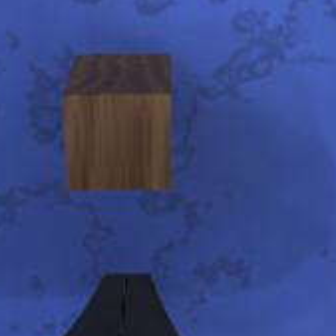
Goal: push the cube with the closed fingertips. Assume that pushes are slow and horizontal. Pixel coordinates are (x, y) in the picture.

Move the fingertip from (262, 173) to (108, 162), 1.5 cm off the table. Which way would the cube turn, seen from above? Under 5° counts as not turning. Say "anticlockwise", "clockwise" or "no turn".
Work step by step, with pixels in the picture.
In the picture, it goes mostly left.
The center of mass is at (121, 118). Projected to the push's height, it's at (119, 130).
The push's line passes below the center of mass.
Pushing left, below the center of mass, turns it clockwise.
Answer: clockwise
